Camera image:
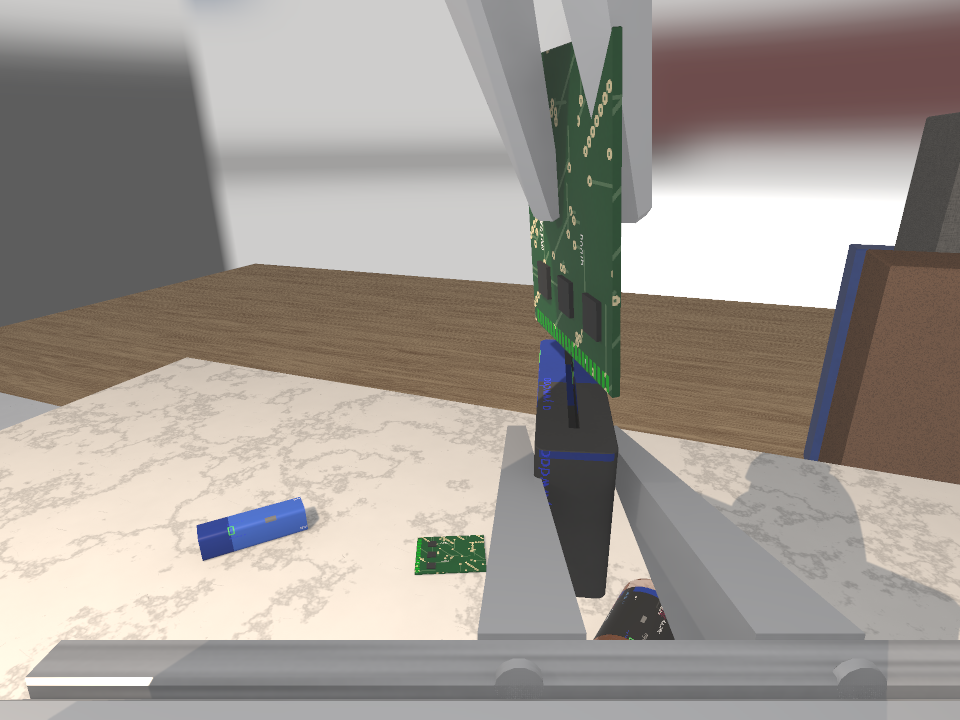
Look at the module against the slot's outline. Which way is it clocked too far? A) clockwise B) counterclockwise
B
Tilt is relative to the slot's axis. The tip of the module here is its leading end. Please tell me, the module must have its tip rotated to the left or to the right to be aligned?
To the left.
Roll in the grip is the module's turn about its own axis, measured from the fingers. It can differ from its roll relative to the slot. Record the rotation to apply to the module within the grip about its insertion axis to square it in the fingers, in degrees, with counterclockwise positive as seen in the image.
+30°
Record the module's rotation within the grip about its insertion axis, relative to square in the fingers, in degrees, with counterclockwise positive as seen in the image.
-30°
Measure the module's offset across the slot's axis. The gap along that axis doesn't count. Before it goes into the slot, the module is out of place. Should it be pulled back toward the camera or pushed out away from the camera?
Pushed out
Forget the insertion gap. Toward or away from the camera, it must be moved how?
Away from the camera
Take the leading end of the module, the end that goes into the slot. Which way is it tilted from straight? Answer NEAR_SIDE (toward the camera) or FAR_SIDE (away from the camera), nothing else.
FAR_SIDE
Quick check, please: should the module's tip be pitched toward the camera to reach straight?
Yes
